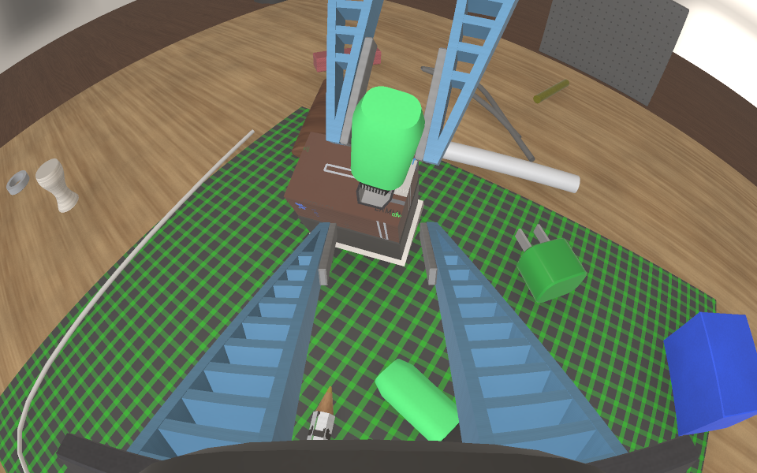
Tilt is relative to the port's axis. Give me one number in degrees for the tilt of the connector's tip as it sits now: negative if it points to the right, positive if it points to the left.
+8°
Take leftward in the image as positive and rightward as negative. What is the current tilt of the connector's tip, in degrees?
8°
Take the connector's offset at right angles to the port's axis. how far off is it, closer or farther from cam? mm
closer, 2.8 mm
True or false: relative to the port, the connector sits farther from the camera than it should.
False
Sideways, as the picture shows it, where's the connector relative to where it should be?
Too far right
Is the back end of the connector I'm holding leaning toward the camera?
Yes.
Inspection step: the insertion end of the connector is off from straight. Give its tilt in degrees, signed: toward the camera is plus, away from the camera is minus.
-5°
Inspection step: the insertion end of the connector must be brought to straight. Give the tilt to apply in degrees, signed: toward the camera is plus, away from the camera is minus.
5°
